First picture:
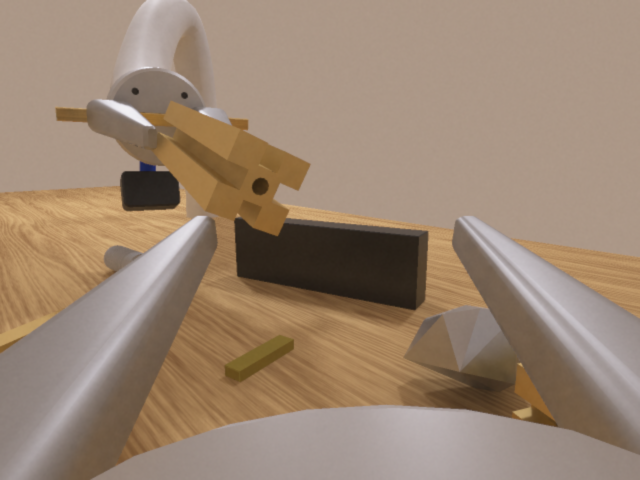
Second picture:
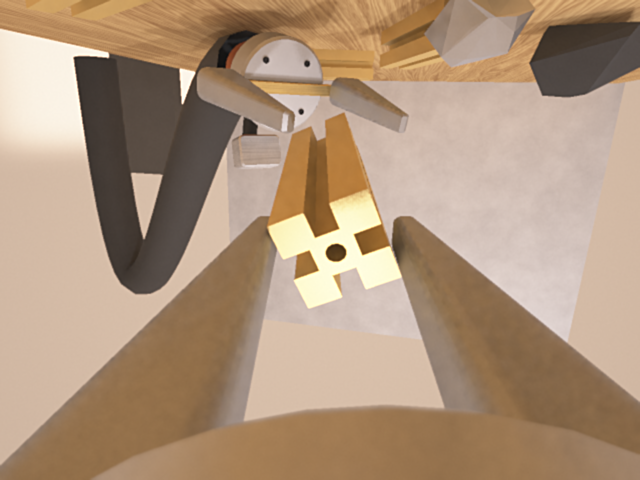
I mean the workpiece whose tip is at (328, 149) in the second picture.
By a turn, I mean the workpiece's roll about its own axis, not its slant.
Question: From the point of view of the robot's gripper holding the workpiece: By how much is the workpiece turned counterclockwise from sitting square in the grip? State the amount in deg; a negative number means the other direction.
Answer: 22
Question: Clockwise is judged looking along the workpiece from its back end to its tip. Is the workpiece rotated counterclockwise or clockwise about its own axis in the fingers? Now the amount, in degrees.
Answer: 22 deg counterclockwise
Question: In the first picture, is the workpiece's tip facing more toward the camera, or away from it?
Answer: toward
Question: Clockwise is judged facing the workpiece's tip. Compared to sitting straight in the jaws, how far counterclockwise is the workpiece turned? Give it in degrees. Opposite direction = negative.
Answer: -22
